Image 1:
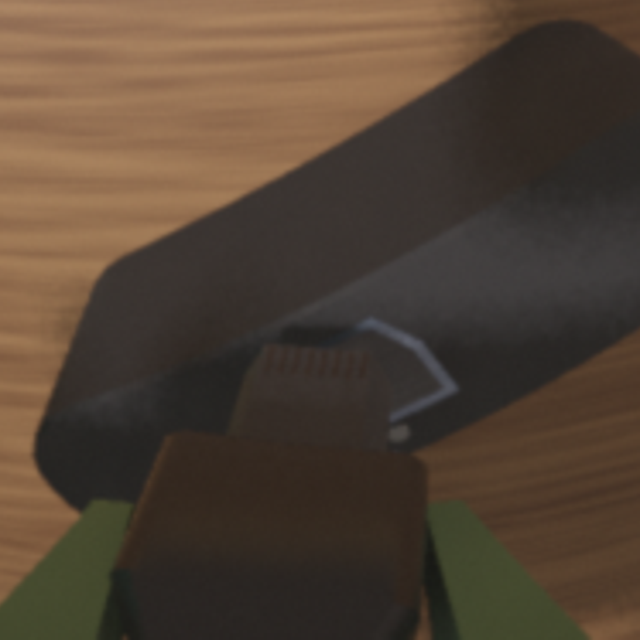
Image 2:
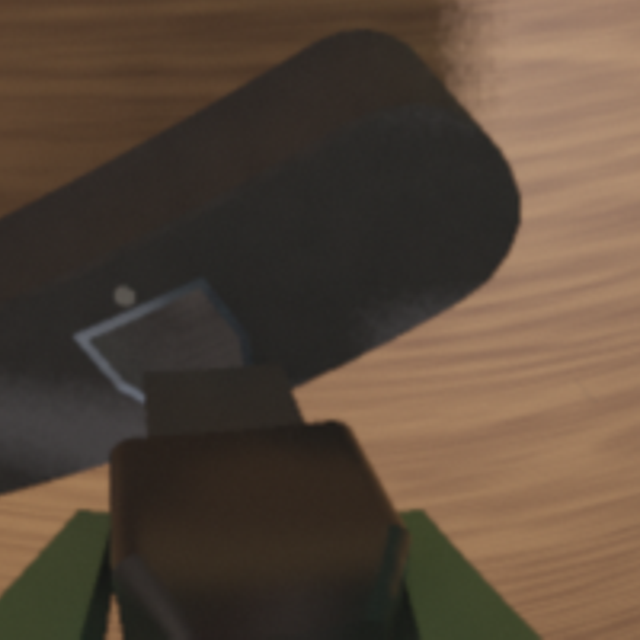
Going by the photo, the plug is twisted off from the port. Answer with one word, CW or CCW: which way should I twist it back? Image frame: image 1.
CCW
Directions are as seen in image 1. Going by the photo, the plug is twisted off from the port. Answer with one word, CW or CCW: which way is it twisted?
CW
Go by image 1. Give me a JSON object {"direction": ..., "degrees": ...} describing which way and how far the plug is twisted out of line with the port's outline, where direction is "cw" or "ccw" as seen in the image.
{"direction": "cw", "degrees": 32}
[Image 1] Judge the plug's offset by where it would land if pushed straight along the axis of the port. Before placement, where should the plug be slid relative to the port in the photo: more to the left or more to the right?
It should be slid more to the right.
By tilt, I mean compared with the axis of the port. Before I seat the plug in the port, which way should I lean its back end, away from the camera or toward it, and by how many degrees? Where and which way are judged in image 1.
Toward the camera, by 4 degrees.
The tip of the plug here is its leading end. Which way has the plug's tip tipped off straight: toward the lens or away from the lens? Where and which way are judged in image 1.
Toward the lens, by 4°.
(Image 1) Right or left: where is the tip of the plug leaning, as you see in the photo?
right
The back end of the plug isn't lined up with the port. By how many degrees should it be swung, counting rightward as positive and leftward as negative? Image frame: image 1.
+10°
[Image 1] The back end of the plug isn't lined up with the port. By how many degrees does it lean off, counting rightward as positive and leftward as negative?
-10°
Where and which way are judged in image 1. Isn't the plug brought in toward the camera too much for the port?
Yes
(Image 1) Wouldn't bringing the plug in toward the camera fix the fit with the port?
No
